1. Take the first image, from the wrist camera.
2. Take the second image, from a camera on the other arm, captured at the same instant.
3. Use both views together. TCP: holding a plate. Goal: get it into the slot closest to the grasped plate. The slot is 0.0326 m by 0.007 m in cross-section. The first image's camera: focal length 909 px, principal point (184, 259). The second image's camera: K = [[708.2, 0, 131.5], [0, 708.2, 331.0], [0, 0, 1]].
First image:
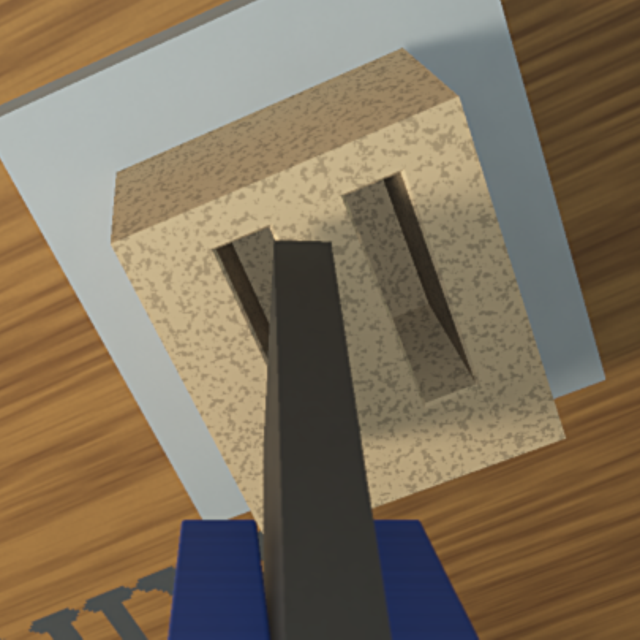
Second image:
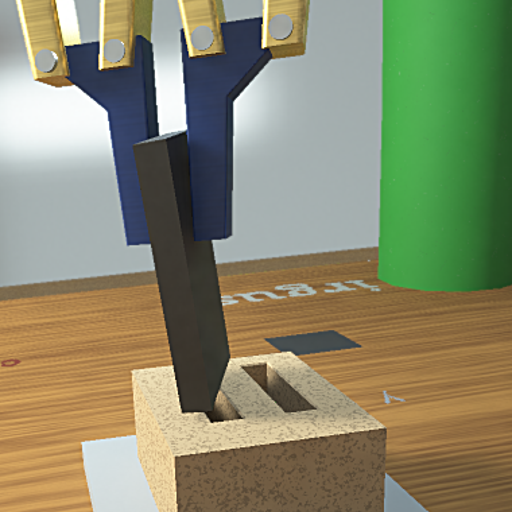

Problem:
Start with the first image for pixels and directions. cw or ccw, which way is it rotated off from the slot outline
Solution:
cw
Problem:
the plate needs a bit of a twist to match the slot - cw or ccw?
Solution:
ccw
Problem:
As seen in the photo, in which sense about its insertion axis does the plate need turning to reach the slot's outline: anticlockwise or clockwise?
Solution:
anticlockwise
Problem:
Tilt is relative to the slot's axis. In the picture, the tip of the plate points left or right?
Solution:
right
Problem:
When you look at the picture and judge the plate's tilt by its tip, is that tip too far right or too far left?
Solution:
The tip is too far right.
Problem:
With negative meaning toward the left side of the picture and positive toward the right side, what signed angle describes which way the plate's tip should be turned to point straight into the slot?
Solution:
-7°
